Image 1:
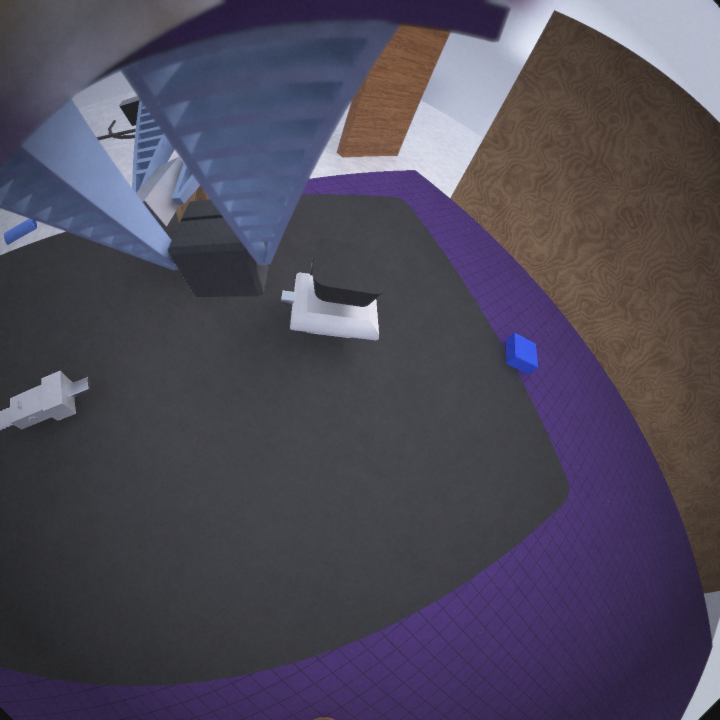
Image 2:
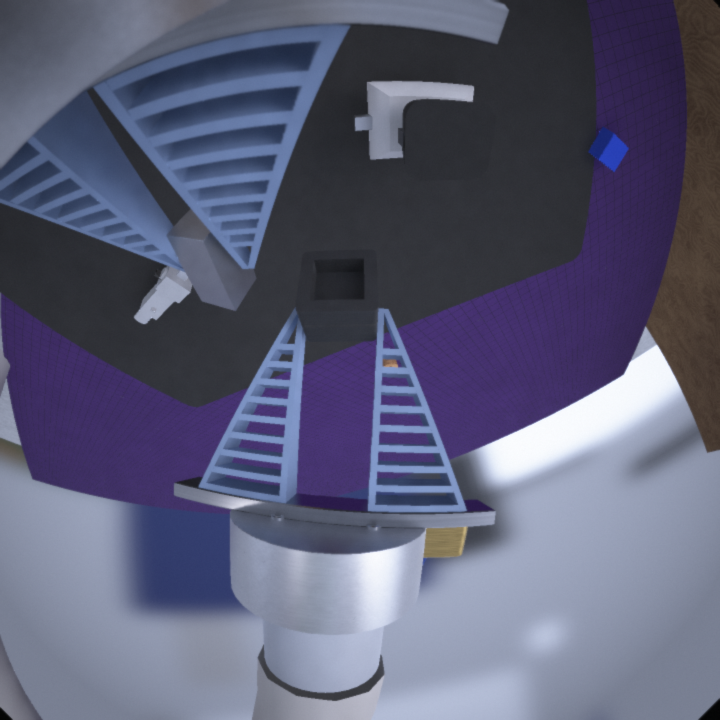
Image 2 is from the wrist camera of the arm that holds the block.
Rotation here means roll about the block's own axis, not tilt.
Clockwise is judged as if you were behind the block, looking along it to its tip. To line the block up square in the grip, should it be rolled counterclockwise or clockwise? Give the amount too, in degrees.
counterclockwise, 18°

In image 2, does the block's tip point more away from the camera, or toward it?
away
